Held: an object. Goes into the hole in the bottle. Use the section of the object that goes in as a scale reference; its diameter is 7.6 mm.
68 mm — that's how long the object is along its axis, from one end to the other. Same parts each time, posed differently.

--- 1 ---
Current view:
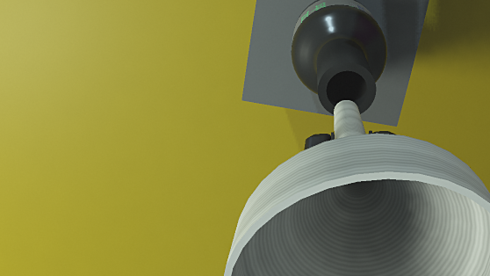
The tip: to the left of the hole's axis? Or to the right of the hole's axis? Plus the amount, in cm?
0.1 cm left
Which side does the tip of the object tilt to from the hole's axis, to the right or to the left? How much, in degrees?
0.2° right
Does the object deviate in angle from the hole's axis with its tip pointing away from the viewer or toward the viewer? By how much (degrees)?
3.4° away
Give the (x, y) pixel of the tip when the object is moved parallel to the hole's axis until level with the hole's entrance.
(342, 92)

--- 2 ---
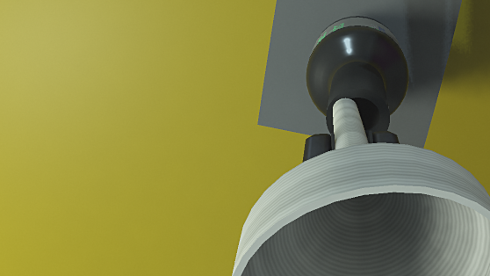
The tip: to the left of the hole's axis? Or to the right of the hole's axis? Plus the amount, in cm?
0.3 cm left
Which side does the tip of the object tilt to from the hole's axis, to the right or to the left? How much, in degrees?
5.0° left
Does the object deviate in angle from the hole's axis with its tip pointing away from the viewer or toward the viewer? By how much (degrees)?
0.9° toward
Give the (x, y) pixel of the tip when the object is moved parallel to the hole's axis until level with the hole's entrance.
(345, 109)

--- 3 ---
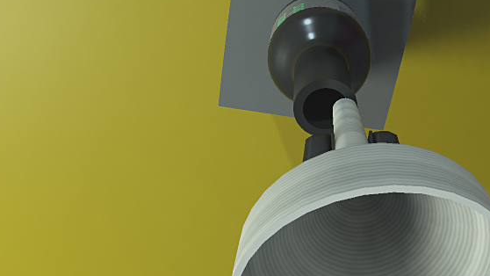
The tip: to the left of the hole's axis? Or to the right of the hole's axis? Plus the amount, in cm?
0.5 cm right
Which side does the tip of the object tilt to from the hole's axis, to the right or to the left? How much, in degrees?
0.7° right
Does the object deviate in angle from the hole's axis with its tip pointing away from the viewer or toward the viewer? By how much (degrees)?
4.7° away
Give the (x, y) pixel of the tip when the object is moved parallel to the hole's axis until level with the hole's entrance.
(344, 107)

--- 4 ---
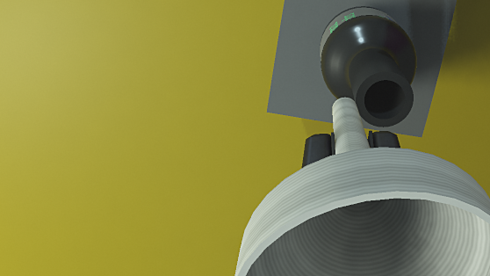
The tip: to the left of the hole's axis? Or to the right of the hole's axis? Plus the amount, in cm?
1.1 cm left
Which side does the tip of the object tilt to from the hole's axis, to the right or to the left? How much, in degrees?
0.1° left
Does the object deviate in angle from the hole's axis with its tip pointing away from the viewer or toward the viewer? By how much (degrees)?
0.7° toward
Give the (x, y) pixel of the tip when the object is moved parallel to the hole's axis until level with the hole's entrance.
(341, 93)

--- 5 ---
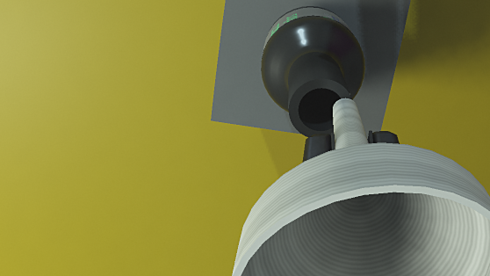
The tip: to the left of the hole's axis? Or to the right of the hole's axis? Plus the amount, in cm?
0.6 cm right
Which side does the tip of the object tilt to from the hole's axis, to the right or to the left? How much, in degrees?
2.8° right
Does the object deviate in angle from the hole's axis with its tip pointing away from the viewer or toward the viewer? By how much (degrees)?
0.8° away
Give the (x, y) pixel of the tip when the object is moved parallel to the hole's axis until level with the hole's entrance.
(344, 109)

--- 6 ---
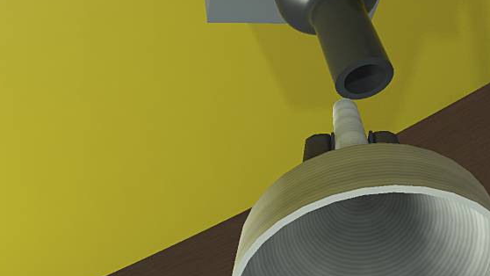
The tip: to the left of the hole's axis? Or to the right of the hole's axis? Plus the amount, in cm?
0.7 cm left
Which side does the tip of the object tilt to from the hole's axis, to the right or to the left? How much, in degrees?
1.9° right
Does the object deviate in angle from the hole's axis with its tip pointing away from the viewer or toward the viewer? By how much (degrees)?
33.8° away
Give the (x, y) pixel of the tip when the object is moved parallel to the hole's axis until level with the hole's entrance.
(336, 85)

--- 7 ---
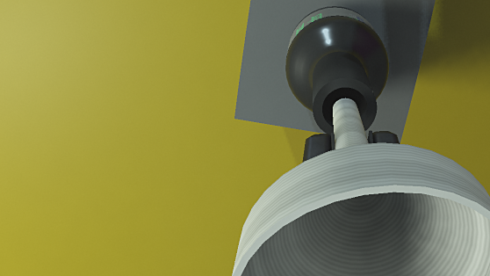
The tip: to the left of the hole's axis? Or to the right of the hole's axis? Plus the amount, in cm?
0.0 cm
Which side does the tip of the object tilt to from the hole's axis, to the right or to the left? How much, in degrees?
0.0°
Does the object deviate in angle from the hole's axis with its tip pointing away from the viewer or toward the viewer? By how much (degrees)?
0.0°
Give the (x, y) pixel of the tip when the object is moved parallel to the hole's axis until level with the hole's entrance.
(344, 109)

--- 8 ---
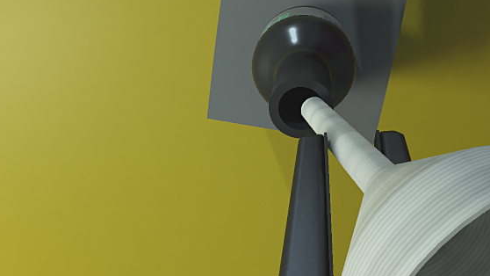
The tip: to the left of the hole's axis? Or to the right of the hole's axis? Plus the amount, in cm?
0.3 cm right
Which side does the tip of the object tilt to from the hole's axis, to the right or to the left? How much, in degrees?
20.2° left
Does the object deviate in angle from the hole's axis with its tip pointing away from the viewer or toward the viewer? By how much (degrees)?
1.8° toward
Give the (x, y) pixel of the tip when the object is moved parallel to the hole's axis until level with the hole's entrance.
(313, 107)
